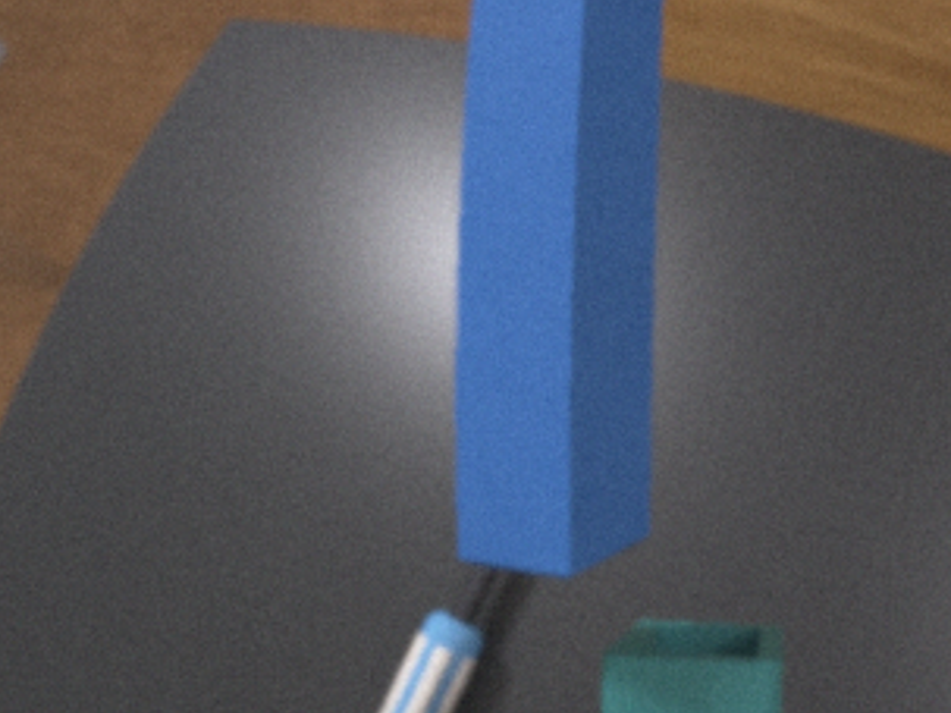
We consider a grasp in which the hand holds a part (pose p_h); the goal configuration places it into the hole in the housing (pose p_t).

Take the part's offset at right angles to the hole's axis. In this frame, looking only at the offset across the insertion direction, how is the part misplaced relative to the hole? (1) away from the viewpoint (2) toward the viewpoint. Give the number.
2
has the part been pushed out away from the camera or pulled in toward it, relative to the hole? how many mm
pulled in toward the camera, 4.8 mm
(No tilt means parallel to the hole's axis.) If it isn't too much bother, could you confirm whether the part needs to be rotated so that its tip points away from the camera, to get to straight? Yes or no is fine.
No
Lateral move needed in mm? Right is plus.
14.8 mm
